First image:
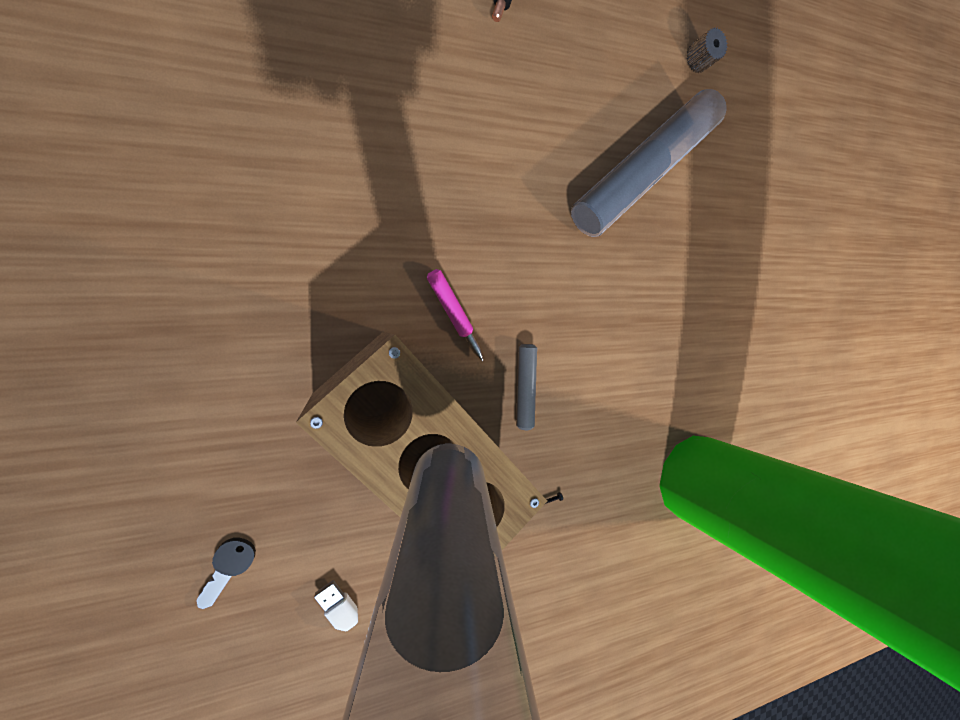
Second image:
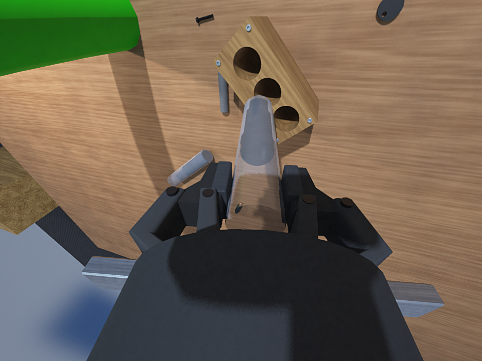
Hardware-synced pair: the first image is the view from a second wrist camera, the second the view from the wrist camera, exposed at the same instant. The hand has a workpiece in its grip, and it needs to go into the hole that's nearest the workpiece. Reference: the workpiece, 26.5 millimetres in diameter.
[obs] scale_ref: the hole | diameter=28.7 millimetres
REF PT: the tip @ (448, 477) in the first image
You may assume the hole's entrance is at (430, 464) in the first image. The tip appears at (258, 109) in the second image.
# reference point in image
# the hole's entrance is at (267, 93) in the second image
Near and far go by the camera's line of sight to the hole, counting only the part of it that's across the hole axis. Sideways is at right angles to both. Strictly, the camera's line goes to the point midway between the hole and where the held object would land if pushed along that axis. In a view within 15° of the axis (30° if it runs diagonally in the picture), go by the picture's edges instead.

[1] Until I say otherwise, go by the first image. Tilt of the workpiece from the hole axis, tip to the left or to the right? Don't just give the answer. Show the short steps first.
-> Tip at (448, 477)
50 mm back along its center line: (446, 552)
If it were straight, that would be at (496, 552)
The difference has a component of 42.4 px to the left
At about 4.19 px/mm, that's 42.4 / 4.19 = 10.1 mm
Its rear end leans asin(10.1 / 50) = 12° that way, so its tip points to the right
Answer: right
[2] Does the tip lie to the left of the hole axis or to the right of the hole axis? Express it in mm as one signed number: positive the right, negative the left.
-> 3.7
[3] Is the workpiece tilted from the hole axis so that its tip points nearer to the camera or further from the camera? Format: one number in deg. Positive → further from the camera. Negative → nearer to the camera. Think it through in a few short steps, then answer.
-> Tip at (448, 477)
50 mm back along its center line: (446, 552)
If it were straight, that would be at (496, 552)
The difference has a component of 25.3 px nearer to the camera
At about 3.53 px/mm, that's 25.3 / 3.53 = 7.2 mm
Its rear end leans asin(7.2 / 50) = 8° that way, so its tip points further from the camera
Answer: 8
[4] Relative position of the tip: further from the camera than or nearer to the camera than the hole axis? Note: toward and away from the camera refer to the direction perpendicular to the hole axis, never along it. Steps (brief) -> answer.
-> The first image: tip at (448, 477), hole at (430, 464)
The second image: tip at (258, 109), hole at (267, 93)
Let g be the gap along the axis, d the offset away from the first image's camera, and s the offset to the right in the first image
s ≈ 3.7 mm
In the first image it looks 7.6 mm out along the axis: 0.39 g + 0.92 d - 0.02 s = 7.6
In the second image it looks 15.6 mm out along the axis: 0.33 g - 0.41 d + 0.85 s = 15.6
Solving: g = 31.5 mm, d = -5.0 mm
Answer: nearer
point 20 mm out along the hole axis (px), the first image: (440, 482)
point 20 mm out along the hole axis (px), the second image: (262, 99)
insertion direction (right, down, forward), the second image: [0.32, -0.61, 0.72]
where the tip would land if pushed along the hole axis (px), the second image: (265, 99)
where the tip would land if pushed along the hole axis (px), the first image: (432, 451)
